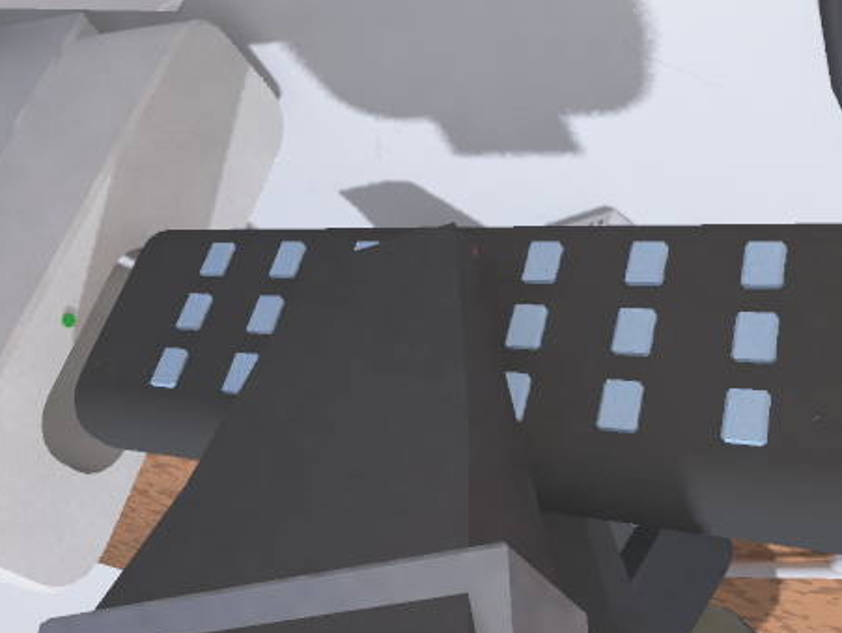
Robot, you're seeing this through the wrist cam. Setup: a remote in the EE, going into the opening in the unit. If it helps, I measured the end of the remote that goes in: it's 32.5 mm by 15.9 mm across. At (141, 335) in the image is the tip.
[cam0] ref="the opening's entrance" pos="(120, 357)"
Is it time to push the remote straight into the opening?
Not yet. Shift the remote 3 mm toward the bottom of the picture and 2 mm nearer to the camera. Then guide it straight in.
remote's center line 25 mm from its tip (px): (275, 343)
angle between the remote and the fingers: 72.4 degrees
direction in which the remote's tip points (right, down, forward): [-0.87, 0.02, 0.49]
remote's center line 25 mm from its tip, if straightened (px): (275, 343)
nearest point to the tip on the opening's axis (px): (130, 358)
